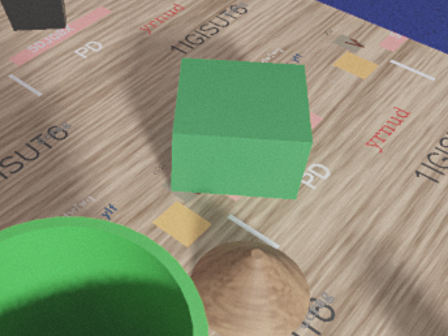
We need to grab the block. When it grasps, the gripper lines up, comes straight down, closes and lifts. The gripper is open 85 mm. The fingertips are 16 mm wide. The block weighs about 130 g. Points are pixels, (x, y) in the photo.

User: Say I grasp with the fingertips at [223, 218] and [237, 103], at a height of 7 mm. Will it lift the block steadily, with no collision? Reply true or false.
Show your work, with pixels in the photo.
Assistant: Way in: clear.
The fingers overlap it by 33 mm from their tips.
Width at the pads: 58 mm
Once gripped, the pads press on it head-on.
Weight: about 130 g
Center of mass: [238, 127], 2 mm horizontally from the middle of where it's gripped
The pads can hold that.
Answer: true
